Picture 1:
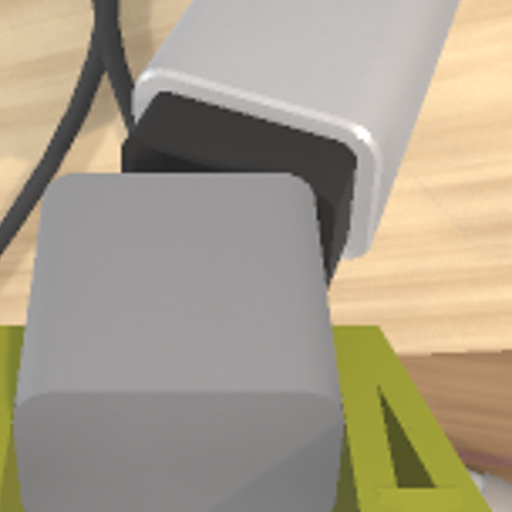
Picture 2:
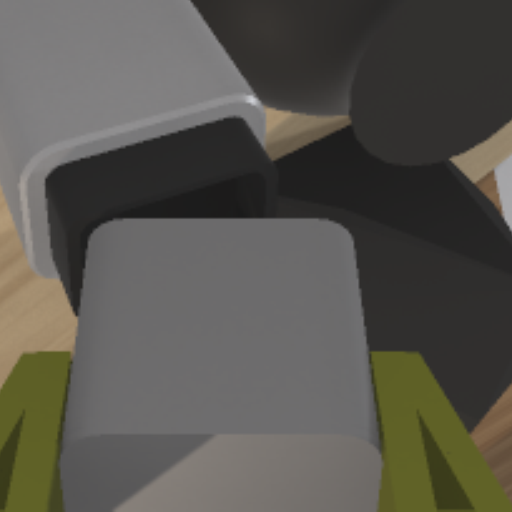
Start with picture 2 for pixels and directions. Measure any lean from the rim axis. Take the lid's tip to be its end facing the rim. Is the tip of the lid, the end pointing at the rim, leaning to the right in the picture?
Yes
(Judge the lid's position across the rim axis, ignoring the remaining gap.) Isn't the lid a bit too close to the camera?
No
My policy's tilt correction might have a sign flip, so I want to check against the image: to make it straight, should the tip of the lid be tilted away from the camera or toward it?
The tip should be tilted toward the camera.
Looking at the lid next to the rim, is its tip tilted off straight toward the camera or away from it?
Its tip is tilted off away from the camera.
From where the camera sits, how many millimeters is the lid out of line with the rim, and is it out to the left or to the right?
2.1 mm, to the right
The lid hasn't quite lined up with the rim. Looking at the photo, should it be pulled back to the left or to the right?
It should be pulled back to the left.
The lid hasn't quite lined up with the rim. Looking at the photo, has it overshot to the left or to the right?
It has overshot to the right.
